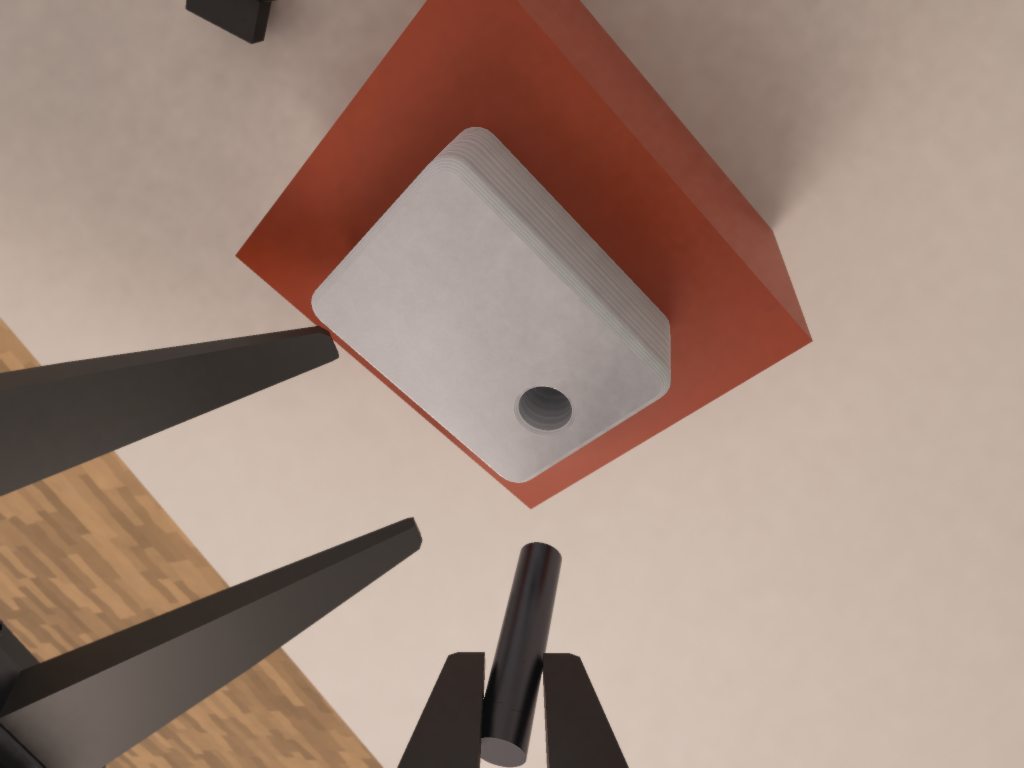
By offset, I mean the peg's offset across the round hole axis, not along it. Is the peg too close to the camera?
No.

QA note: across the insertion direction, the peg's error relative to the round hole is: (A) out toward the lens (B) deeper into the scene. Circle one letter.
B

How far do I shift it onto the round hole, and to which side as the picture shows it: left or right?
6.2 mm to the left

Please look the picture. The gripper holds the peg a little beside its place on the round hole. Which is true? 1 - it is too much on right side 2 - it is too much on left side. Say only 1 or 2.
1

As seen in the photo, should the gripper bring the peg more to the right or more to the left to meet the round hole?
It should bring it more to the left.
